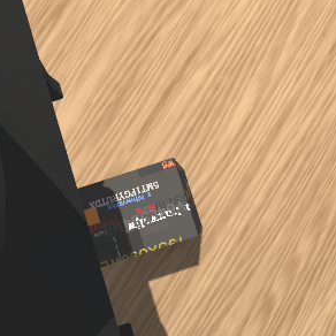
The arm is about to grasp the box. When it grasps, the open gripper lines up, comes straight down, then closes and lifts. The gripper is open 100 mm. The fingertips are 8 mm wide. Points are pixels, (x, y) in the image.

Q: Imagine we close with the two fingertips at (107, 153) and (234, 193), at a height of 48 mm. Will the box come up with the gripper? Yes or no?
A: No
